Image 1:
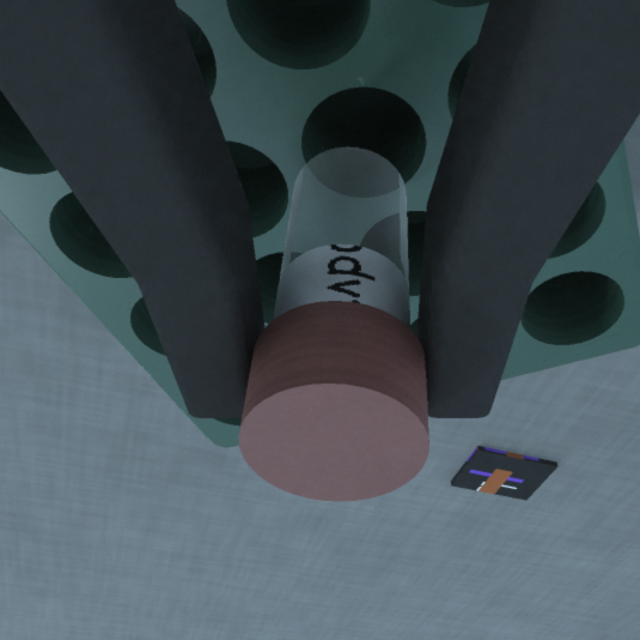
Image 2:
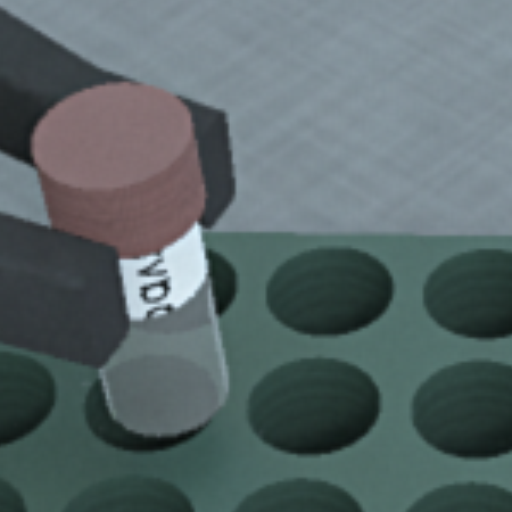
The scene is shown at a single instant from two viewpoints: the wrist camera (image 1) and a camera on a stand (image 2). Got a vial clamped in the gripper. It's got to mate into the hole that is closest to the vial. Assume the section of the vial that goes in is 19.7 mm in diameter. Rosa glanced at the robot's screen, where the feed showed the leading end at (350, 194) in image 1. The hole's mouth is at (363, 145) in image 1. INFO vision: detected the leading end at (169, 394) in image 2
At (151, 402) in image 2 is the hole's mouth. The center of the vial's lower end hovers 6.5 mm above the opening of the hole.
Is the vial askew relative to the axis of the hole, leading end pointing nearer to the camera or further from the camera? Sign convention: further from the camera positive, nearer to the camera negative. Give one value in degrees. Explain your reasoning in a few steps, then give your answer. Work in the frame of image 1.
If it were straight, the vial would be seen about 35° from end-on
It's seen about 34° from end-on
Its tail end leans 35 - 34 = 1° nearer to the camera, so its leading end points further from the camera
Answer: 1

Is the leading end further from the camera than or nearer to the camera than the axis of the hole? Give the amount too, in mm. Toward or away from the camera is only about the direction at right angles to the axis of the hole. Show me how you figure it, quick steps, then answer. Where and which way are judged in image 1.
Image 1: leading end at (350, 194), hole at (363, 145)
Image 2: leading end at (169, 394), hole at (151, 402)
Let g be the gap along the axis, d the offset away from image 1's camera, and s the offset to the right in image 1
s ≈ -2.4 mm
In image 1 it looks 8.2 mm out along the axis: 0.53 g + 0.85 d + 0.01 s = 8.2
In image 2 it looks 0.7 mm out along the axis: 0.7 g - 0.44 d + 0.57 s = 0.7
Solving: g = 6.5 mm, d = 5.6 mm
Answer: Further, 5.6 mm

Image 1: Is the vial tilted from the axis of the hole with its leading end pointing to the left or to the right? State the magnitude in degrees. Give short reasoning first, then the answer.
Leading end at (350, 194)
50 mm back along its center line: (336, 413)
If it were straight, that would be at (346, 421)
The difference has a component of 9.9 px to the left
At about 7.69 px/mm, that's 9.9 / 7.69 = 1.3 mm
Its tail end leans asin(1.3 / 50) = 1° that way, so its leading end points to the right
Answer: Right, 1°
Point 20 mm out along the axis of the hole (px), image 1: (364, 215)
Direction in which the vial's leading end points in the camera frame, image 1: [0.03, -0.72, 0.70]
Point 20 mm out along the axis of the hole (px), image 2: (136, 315)
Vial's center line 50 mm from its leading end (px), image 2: (118, 163)
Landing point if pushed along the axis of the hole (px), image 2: (173, 422)
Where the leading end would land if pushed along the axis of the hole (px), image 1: (350, 173)
